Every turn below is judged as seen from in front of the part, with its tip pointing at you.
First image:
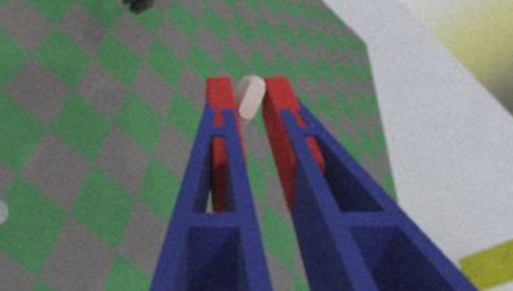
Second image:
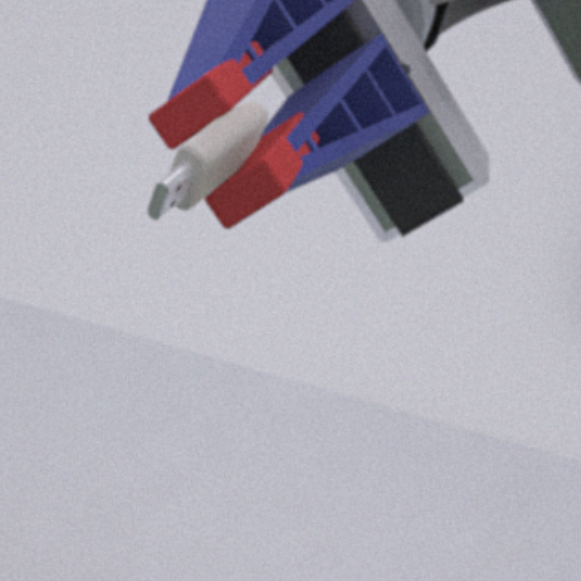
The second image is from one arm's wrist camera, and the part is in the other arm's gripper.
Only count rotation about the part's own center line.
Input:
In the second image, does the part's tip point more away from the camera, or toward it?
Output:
toward
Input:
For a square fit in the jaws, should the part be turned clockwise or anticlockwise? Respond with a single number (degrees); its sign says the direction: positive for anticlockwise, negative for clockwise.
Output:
-26
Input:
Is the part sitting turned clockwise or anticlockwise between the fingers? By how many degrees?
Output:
26 degrees anticlockwise
